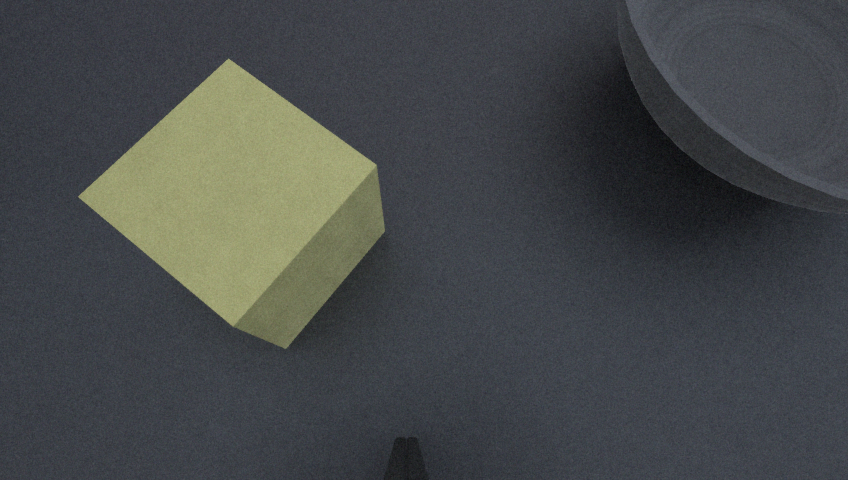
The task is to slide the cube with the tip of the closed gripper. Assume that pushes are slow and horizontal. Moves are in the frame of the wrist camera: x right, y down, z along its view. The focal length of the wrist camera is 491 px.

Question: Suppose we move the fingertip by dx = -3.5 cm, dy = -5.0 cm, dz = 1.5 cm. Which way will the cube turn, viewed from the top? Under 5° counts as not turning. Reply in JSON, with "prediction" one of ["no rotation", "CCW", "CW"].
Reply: {"prediction": "no rotation"}
